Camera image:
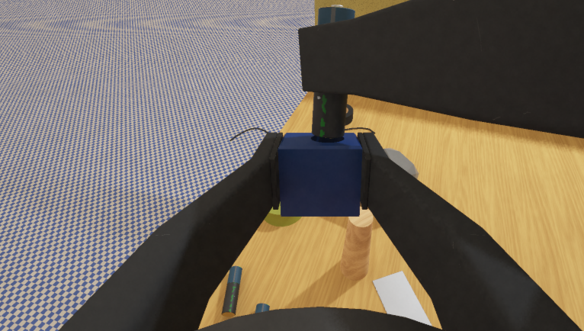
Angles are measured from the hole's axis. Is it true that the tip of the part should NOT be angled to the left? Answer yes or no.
yes
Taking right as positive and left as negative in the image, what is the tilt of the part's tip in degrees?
-4°
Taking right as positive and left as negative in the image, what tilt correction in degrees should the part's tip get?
4°
